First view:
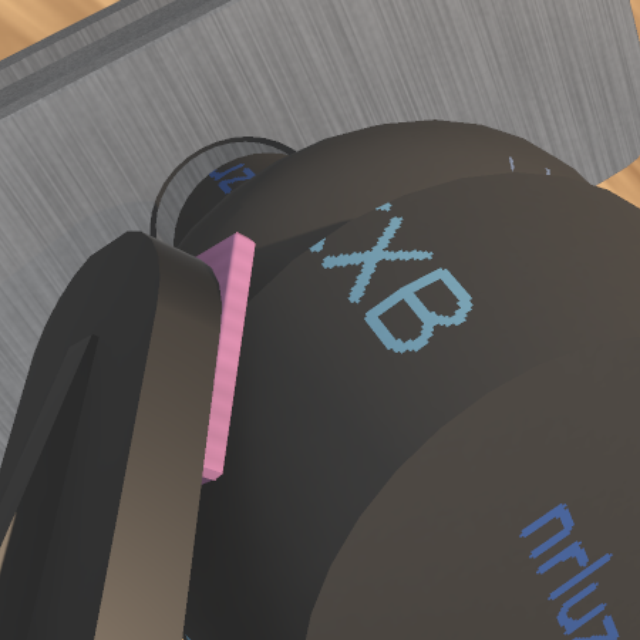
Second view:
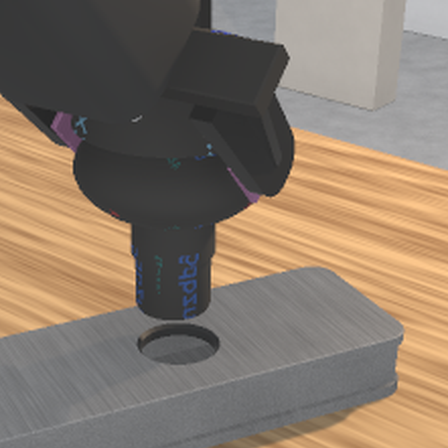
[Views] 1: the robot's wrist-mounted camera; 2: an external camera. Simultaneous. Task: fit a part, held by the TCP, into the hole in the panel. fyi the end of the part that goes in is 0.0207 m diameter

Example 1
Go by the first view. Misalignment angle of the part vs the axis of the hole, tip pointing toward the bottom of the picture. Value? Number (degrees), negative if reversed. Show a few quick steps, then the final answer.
Tip at (258, 233)
50 mm back along its center line: (451, 453)
If it were straight, that would be at (451, 453)
The difference has a component of 0.0 px toward the bottom of the picture
At about 9.52 px/mm, that's 0.0 / 9.52 = 0.0 mm
Its back end leans asin(0.0 / 50) = 0° that way
Final answer: 0

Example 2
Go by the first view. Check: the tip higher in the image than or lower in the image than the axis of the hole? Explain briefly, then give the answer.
Tip at (258, 233), hole at (242, 224)
Gap along the axis ≈ 10.8 mm
Pushed straight in, it lands at (230, 201)
Its miss has a component of 25.0 px toward the top of the picture
Scale that way ≈ 7.32 px/mm
Offset = 25.0 / 7.32 = 3.4 mm
Final answer: higher

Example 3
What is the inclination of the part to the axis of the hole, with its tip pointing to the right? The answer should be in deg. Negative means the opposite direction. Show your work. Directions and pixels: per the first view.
Tip at (258, 233)
50 mm back along its center line: (451, 453)
If it were straight, that would be at (451, 453)
The difference has a component of 0.0 px to the right
At about 11.03 px/mm, that's 0.0 / 11.03 = 0.0 mm
Its back end leans asin(0.0 / 50) = 0° that way
Final answer: 0
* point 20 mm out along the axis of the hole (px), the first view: (297, 289)
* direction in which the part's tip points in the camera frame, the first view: [-0.49, -0.44, 0.75]
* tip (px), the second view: (173, 303)
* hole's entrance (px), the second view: (178, 343)
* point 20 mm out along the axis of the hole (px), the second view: (178, 279)
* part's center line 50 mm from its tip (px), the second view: (173, 128)
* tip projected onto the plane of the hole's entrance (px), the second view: (173, 337)

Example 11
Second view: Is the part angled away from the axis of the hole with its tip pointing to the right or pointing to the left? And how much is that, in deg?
0 degrees

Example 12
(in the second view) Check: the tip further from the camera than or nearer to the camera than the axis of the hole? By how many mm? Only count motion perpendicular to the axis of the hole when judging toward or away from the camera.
further, 3.3 mm
